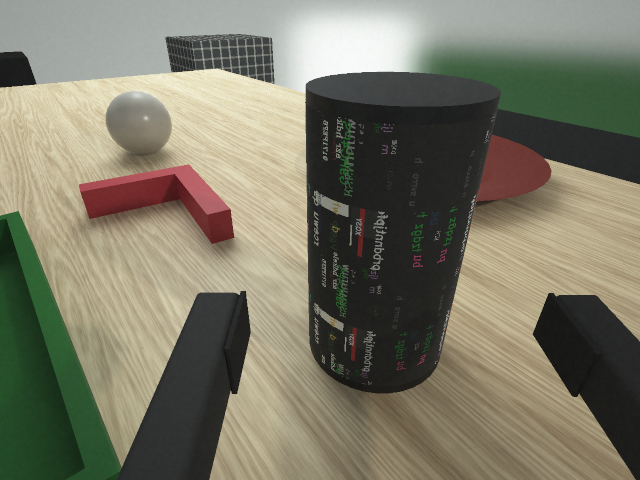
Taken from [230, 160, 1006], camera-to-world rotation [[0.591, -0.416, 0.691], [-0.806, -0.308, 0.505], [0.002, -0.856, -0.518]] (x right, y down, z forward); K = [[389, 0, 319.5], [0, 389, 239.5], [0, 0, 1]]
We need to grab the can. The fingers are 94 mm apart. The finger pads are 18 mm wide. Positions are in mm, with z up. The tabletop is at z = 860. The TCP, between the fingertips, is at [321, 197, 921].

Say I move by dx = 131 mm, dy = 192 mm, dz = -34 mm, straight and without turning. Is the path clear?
No
